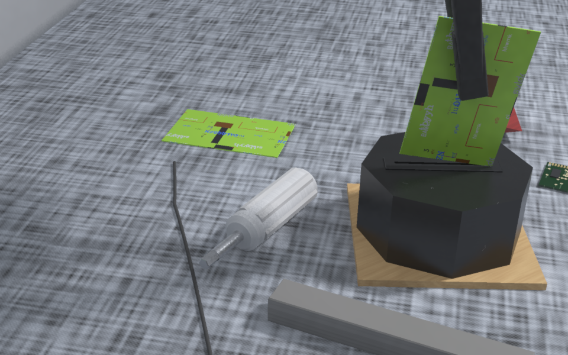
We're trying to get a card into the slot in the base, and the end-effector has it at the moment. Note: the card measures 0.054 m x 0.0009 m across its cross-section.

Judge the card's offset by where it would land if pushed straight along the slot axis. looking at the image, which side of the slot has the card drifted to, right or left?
right
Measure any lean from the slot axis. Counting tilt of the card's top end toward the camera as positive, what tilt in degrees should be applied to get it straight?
-3.9°
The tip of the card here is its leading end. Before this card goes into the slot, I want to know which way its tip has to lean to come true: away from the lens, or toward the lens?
Toward the lens
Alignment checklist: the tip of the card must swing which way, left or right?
right
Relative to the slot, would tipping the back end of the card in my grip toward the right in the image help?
No
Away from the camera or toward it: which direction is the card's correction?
Away from the camera.
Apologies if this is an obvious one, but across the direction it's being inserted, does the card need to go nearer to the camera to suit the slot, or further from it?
further
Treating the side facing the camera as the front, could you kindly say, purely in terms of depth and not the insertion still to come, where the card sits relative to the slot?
In front of it
